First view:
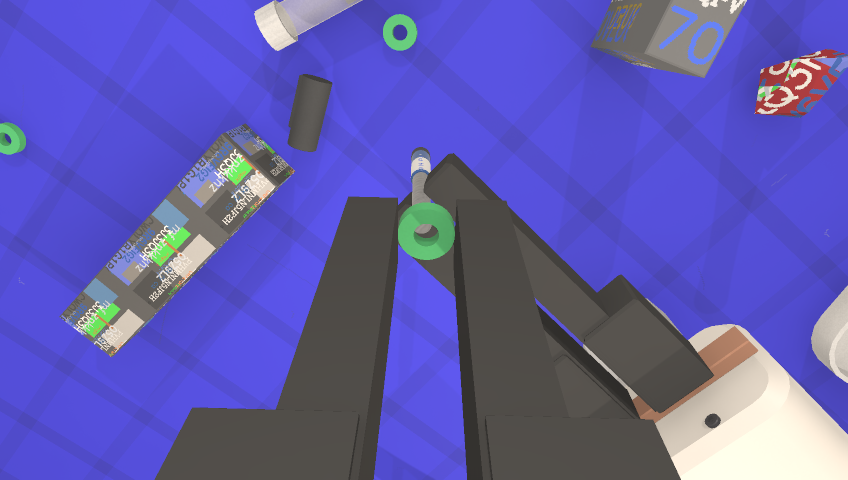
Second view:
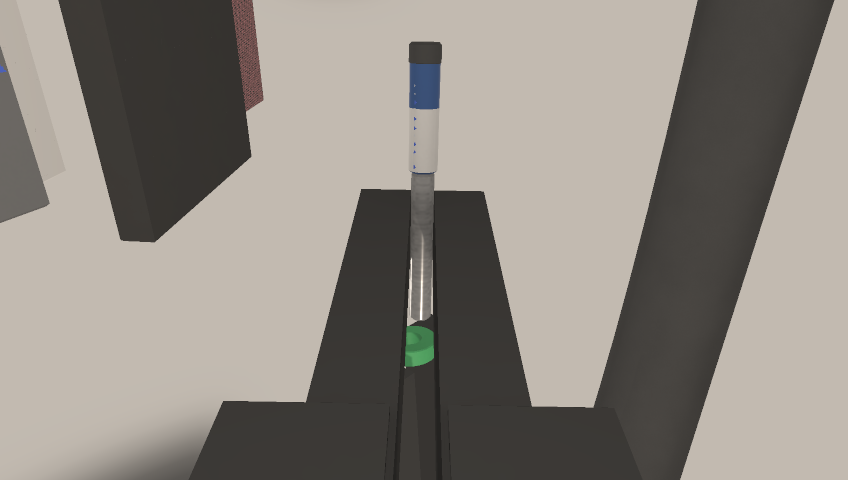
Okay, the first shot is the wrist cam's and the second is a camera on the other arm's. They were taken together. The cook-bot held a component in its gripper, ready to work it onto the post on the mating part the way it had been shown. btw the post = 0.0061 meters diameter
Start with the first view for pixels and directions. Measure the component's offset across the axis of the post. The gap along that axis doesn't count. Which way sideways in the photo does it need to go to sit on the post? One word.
left
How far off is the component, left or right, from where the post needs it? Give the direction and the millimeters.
1 mm right
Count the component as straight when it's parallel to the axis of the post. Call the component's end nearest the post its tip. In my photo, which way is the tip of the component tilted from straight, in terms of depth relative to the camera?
Toward the camera
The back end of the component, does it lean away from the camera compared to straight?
Yes
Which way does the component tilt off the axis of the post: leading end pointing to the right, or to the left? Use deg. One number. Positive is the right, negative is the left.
1.4
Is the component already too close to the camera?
Yes
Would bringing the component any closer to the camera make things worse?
Yes
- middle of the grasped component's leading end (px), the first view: [426, 227]
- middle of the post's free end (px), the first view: [421, 225]
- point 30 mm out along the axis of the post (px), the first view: [422, 273]
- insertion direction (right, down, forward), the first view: [-0.01, -0.41, 0.91]
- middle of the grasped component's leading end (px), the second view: [410, 338]
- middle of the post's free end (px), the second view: [420, 317]
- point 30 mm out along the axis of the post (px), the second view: [418, 401]
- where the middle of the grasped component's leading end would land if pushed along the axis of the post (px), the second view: [410, 315]
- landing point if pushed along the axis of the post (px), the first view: [426, 216]
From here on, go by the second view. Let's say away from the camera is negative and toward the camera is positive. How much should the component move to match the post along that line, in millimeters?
+1 mm
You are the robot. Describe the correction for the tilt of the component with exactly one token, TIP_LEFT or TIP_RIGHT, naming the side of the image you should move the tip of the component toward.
TIP_RIGHT
